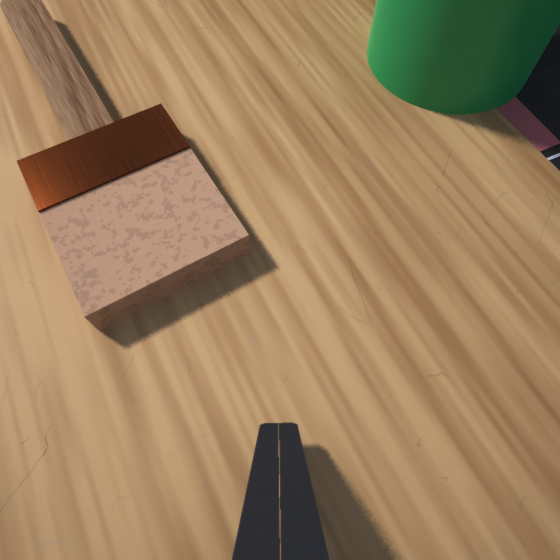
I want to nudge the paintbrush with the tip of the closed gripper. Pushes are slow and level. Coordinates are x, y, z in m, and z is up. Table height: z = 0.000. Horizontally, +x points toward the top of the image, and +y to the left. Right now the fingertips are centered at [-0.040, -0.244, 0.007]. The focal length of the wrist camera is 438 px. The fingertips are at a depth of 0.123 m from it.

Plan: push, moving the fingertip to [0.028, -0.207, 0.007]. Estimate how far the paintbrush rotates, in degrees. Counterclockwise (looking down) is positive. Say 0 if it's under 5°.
0
